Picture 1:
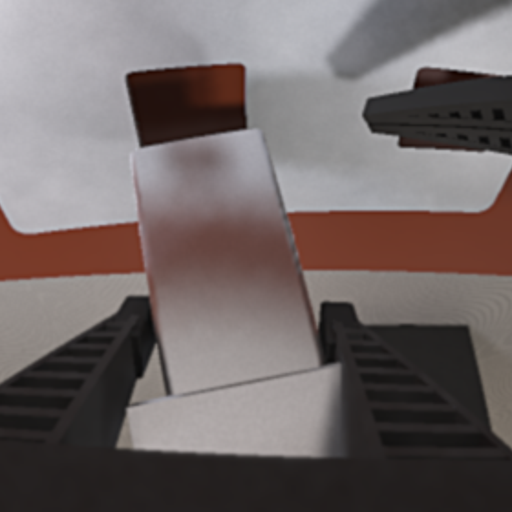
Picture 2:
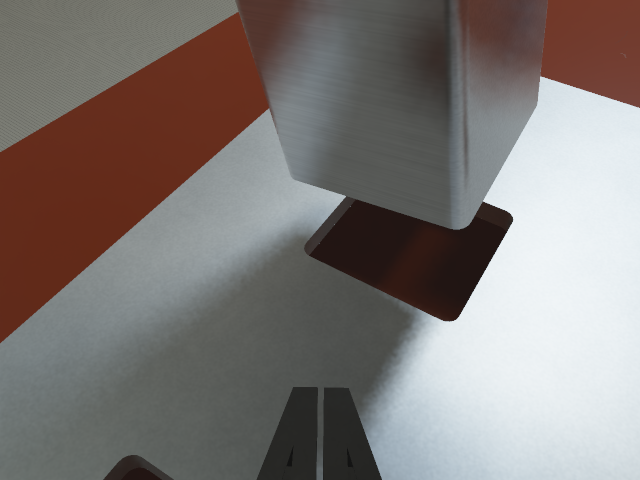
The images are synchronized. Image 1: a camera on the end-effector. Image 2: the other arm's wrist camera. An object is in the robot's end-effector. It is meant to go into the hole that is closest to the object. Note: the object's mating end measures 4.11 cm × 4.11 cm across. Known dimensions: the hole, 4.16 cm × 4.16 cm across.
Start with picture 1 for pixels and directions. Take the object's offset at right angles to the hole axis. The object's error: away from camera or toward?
Away from the camera.
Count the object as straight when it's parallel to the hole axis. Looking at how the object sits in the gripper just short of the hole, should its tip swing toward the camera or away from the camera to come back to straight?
Its tip should swing 8° away from the camera.
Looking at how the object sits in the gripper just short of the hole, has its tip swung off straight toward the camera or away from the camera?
Its tip has swung 8° toward the camera.
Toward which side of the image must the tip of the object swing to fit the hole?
Right
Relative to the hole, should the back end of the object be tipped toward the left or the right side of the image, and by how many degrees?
Toward the left side, 9 degrees
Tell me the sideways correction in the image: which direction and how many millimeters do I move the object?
Left, 3.5 mm
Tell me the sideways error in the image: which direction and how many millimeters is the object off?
Right, 3.5 mm
